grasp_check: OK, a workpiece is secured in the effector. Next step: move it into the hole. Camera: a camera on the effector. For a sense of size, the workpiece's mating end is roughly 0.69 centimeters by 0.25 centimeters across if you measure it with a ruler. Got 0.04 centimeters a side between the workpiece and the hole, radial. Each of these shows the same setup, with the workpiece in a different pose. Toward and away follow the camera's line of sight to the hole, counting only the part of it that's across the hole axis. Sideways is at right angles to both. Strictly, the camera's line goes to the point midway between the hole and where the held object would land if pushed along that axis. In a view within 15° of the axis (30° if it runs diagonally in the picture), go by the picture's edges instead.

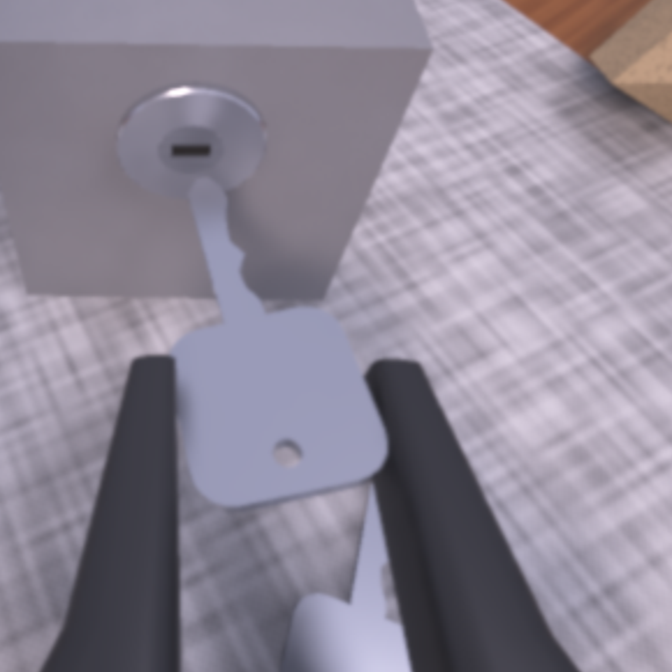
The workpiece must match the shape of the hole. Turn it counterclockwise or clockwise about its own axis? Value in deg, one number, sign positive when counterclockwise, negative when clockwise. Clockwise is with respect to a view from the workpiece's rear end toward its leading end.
-10
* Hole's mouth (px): (190, 150)
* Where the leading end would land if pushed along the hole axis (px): (201, 156)
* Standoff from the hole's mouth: 0.7 cm

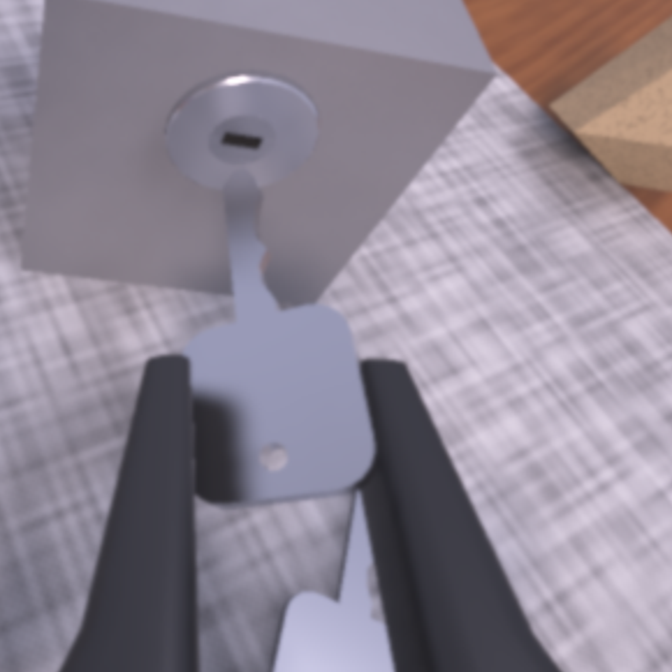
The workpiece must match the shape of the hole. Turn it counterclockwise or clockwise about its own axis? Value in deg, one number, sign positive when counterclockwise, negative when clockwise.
-40
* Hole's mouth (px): (241, 140)
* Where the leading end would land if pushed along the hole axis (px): (238, 148)
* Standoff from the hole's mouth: 0.7 cm

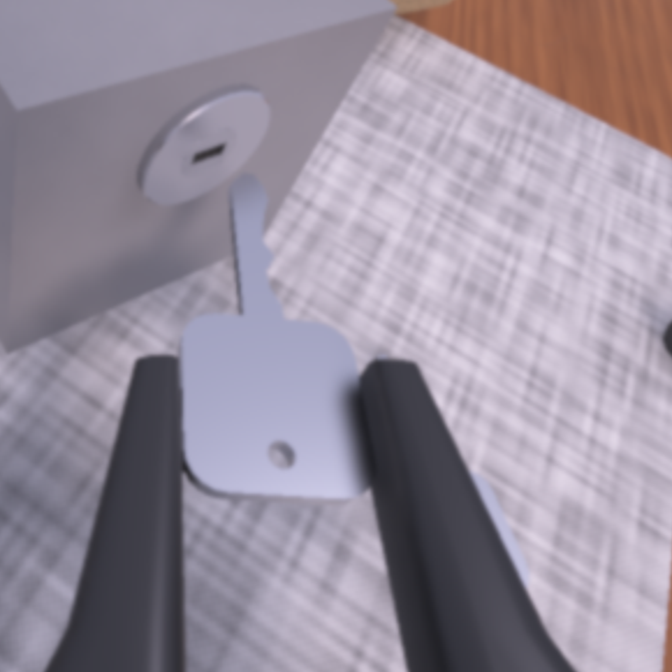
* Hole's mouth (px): (208, 153)
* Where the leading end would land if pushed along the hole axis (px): (223, 149)
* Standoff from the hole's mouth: 0.8 cm
